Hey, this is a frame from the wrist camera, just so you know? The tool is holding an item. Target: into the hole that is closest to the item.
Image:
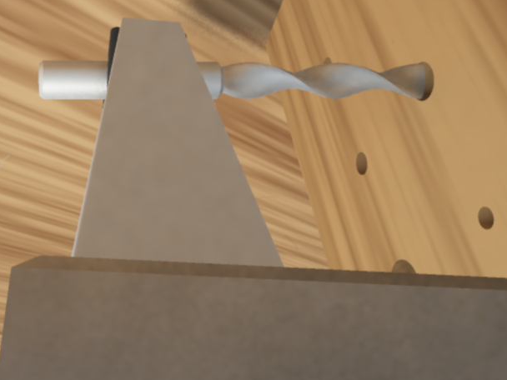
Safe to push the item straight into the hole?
Yes. It's lined up and straight, so push it straight in.
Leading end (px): [420, 81]
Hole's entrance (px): [422, 81]
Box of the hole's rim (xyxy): [410, 61, 434, 101]
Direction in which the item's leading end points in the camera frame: [0.99, -0.01, 0.15]
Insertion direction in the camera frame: [0.99, -0.01, 0.15]
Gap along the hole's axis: 0 mm
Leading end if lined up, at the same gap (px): [421, 81]
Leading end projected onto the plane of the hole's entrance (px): [421, 81]
